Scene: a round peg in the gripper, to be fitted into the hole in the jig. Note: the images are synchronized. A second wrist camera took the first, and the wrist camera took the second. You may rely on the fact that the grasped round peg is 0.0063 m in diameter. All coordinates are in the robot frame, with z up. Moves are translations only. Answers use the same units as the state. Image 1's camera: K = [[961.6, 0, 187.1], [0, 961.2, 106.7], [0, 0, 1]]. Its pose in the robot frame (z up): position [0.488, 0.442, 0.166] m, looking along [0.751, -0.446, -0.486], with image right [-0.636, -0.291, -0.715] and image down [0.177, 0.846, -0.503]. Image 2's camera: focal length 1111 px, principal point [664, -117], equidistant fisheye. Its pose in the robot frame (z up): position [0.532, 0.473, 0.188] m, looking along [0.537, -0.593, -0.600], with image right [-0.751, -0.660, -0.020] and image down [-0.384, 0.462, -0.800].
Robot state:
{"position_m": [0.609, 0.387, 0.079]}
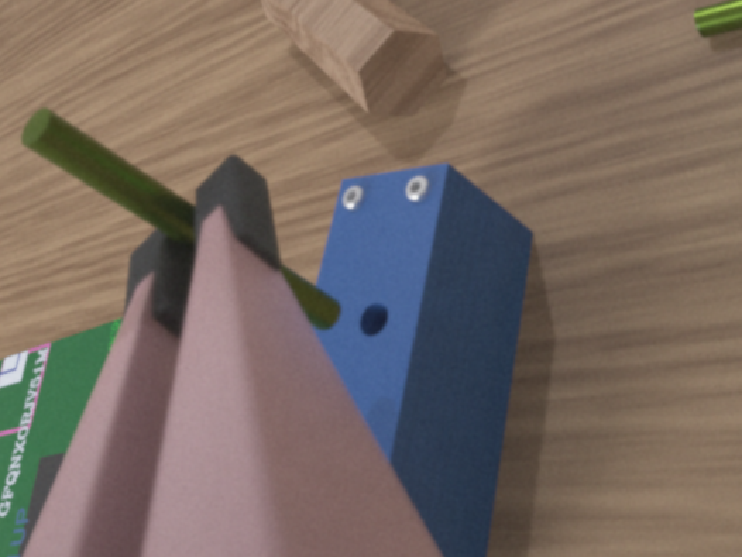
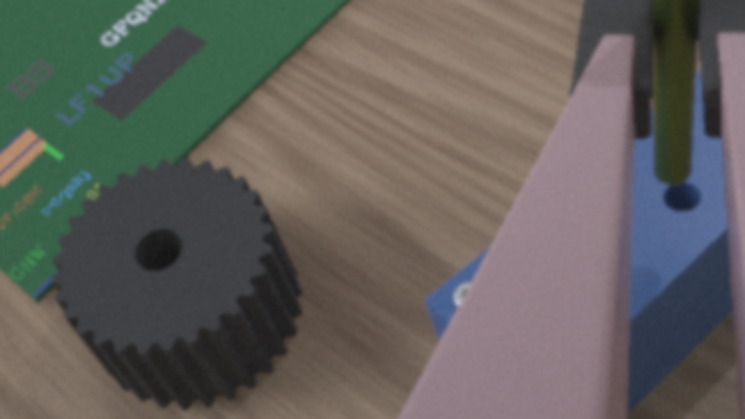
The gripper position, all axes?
[0.609, 0.387, 0.079]

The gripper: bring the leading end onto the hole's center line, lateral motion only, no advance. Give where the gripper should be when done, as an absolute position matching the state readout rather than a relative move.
[0.612, 0.382, 0.079]

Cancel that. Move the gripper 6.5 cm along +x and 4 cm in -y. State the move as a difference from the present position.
[0.065, -0.040, 0.000]
